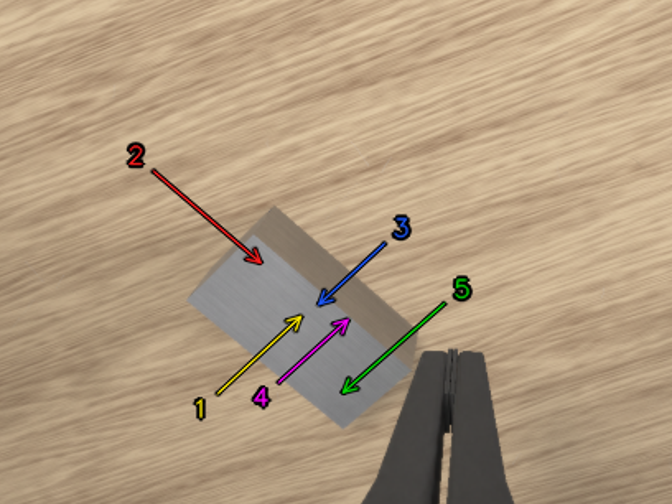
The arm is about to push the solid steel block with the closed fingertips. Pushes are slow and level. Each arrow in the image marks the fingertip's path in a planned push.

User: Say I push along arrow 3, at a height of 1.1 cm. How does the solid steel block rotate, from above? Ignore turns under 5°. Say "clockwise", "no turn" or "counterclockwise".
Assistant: no turn
